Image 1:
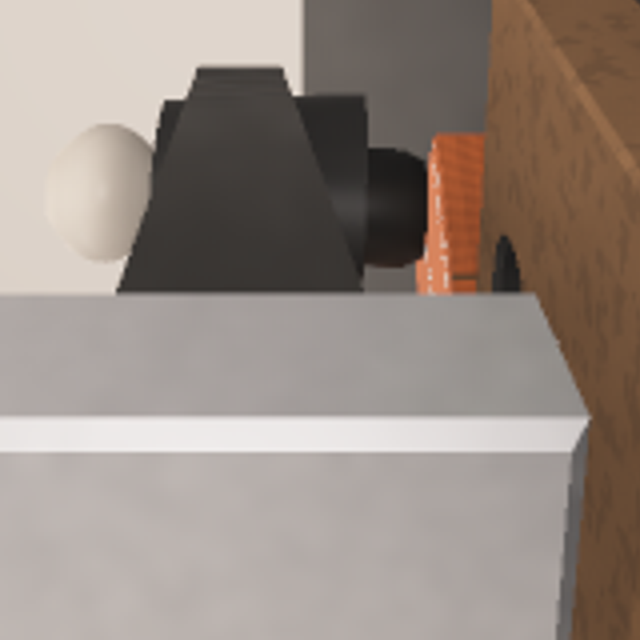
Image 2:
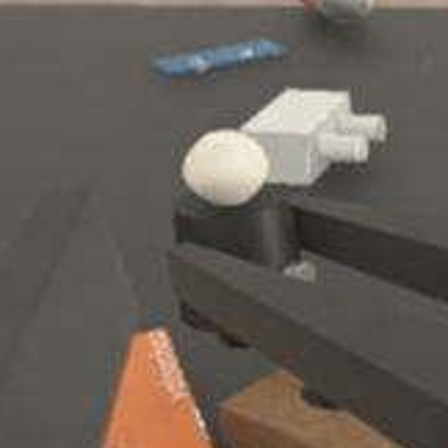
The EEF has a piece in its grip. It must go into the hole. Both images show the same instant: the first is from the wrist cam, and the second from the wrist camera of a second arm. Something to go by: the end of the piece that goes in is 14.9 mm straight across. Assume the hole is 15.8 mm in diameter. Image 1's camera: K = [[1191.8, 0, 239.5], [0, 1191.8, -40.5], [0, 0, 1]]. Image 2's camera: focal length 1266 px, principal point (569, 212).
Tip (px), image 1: (423, 209)
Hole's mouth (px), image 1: (507, 319)
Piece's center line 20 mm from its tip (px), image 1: (266, 200)
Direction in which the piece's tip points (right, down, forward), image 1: [1.00, 0.04, -0.06]
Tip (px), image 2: (249, 336)
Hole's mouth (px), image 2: (340, 388)
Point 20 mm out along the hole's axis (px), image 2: (333, 308)
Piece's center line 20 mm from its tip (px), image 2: (238, 256)
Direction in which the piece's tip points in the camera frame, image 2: [0.03, 0.93, 0.35]
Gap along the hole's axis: 6 mm
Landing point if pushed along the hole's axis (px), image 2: (252, 357)
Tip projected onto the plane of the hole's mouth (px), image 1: (466, 209)

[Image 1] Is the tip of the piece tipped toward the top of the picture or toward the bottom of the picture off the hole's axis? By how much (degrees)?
3° down

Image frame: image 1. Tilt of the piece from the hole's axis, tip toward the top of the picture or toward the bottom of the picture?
Down

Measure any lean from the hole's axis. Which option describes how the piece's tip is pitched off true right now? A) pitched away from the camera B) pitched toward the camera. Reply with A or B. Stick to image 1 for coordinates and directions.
B

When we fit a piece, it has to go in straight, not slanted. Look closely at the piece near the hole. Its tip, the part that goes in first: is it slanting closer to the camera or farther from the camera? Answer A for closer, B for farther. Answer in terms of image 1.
A

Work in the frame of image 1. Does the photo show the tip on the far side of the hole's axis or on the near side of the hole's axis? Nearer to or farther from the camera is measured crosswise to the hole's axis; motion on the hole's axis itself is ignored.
Far side

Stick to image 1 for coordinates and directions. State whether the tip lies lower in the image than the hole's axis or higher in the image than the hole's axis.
Higher

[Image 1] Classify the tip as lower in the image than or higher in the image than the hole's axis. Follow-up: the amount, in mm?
12 mm higher
